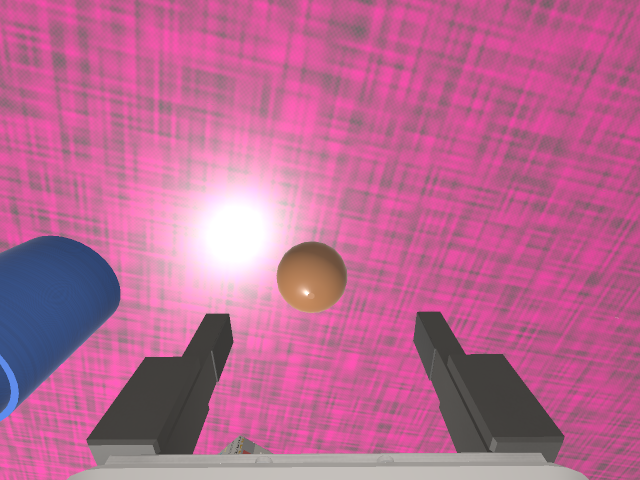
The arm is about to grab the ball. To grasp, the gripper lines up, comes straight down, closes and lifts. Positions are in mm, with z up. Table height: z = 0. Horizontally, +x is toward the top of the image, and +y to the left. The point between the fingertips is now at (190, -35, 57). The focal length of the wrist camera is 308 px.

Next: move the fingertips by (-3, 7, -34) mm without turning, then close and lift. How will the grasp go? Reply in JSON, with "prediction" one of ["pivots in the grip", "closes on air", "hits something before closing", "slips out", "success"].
{"prediction": "success"}

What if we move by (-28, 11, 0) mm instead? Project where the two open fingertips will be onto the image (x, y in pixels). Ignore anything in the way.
(217, 368) and (388, 367)

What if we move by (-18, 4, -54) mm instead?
(249, 299) and (384, 298)

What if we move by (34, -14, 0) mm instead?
(252, 271) and (452, 269)

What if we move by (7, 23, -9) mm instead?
(192, 306) and (368, 305)

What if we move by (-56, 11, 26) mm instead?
(209, 448) and (394, 447)

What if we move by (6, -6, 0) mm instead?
(241, 318) and (427, 316)

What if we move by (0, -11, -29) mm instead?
(262, 297) and (420, 295)

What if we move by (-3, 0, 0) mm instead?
(232, 333) and (414, 331)
